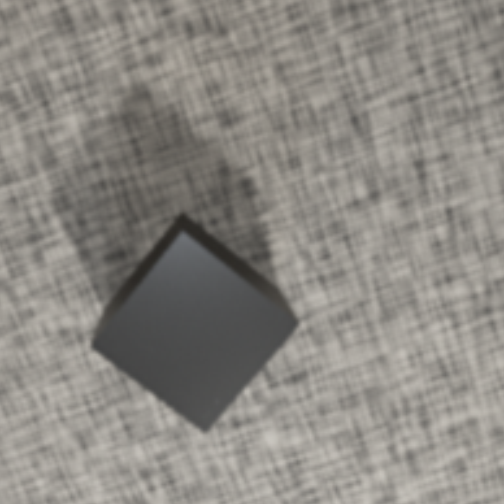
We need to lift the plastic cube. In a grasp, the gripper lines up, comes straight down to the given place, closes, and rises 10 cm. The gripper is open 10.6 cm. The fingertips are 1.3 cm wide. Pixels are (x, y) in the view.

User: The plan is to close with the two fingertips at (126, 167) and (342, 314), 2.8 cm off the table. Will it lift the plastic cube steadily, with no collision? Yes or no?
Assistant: No
